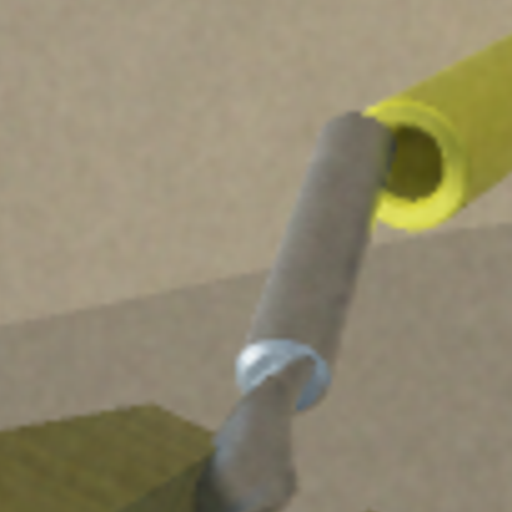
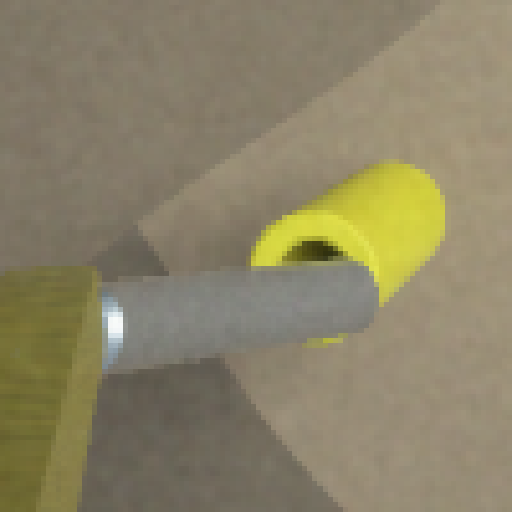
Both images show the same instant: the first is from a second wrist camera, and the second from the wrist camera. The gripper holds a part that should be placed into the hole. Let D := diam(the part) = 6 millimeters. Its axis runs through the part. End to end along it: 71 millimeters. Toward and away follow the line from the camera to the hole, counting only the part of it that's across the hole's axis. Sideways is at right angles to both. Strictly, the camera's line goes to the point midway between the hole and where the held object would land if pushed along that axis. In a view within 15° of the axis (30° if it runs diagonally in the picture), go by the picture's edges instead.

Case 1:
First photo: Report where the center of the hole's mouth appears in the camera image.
[405, 166]
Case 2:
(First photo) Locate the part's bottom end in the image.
[358, 141]
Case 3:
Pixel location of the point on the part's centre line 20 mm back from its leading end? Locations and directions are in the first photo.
[314, 280]
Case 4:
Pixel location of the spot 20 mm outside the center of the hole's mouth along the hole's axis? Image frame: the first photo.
[289, 239]
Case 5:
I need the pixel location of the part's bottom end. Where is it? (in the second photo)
[350, 295]
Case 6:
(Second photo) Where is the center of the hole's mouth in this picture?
[311, 279]
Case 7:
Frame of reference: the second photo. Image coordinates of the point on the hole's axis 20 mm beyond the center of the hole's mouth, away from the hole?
[241, 334]
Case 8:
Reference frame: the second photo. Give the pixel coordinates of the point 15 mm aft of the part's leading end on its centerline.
[238, 310]
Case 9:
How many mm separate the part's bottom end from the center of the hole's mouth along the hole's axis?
2.1 mm
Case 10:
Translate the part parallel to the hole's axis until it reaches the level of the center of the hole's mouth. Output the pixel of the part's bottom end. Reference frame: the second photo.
[356, 290]
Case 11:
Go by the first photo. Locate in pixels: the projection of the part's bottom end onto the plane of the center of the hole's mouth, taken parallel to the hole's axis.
[369, 135]
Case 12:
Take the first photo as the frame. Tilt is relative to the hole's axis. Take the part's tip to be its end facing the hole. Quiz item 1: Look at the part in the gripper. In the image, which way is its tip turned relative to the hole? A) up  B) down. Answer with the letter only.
A
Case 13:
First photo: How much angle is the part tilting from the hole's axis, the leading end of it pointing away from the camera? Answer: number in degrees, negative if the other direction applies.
5
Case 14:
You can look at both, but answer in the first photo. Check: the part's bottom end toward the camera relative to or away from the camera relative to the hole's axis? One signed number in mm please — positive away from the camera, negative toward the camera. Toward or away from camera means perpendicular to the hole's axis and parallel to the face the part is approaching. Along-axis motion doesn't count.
1.2
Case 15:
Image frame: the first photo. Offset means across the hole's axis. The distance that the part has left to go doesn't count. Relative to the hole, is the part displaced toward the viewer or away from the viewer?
Away from the viewer
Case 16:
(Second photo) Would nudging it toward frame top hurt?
No
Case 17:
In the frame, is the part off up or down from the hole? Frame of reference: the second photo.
down
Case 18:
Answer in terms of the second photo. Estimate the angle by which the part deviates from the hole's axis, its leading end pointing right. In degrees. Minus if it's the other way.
20
